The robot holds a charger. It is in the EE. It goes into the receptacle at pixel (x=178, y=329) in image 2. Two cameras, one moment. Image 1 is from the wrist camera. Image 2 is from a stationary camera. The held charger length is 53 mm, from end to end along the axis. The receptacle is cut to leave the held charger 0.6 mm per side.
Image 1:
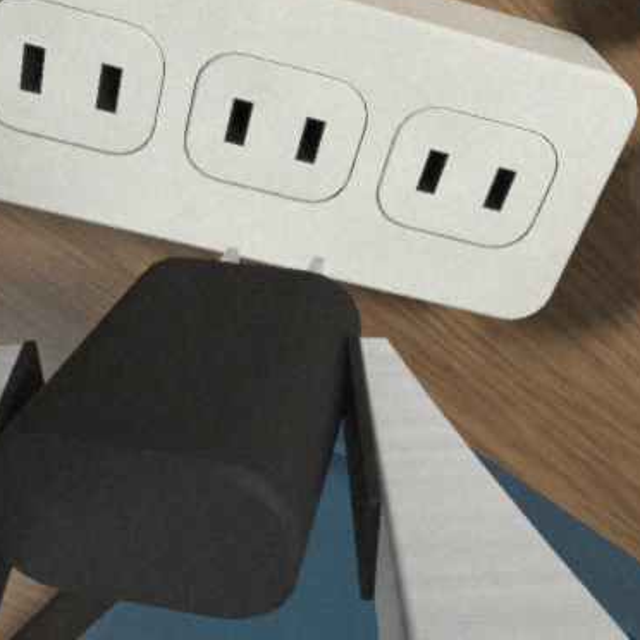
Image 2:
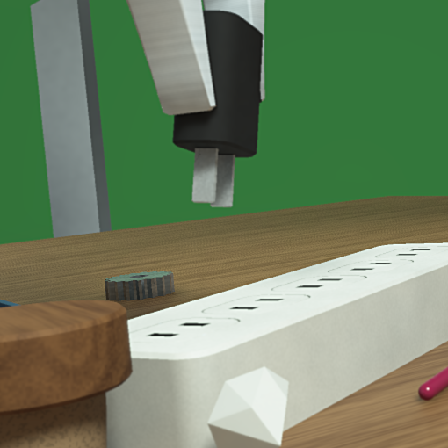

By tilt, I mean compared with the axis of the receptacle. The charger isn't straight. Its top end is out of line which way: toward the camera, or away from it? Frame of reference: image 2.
away
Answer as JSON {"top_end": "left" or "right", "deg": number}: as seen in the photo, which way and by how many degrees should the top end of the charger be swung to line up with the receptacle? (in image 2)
{"top_end": "left", "deg": 8.6}
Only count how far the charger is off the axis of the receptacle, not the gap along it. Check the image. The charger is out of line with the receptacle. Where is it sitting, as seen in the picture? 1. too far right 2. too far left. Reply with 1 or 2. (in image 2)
1
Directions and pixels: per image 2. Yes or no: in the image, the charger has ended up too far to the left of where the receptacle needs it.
No
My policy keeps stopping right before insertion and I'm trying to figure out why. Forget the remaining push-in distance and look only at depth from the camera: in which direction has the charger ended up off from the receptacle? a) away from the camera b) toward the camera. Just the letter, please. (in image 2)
a
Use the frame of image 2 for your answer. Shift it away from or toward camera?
Toward
